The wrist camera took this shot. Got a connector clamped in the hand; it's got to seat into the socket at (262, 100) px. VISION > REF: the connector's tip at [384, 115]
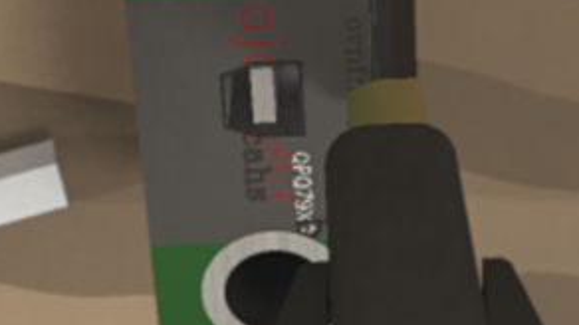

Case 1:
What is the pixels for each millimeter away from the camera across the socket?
8.4

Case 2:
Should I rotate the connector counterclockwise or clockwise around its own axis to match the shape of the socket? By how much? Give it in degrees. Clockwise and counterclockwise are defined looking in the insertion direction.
1° counterclockwise

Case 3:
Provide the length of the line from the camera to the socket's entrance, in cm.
18.8 cm

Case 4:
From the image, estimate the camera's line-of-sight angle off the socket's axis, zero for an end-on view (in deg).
33

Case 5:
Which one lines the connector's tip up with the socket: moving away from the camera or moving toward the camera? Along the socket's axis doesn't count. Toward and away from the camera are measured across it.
Away

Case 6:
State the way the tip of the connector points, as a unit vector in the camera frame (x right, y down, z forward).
[-0.05, -0.30, 0.95]

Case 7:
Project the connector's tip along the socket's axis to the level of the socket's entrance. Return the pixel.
[383, 83]

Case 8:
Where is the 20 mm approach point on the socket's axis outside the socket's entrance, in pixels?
[254, 219]

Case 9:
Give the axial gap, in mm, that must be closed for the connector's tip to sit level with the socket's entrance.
5.8 mm

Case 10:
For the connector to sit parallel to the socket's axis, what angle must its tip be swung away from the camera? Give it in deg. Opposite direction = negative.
-7

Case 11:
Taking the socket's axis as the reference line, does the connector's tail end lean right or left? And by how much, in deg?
1° right
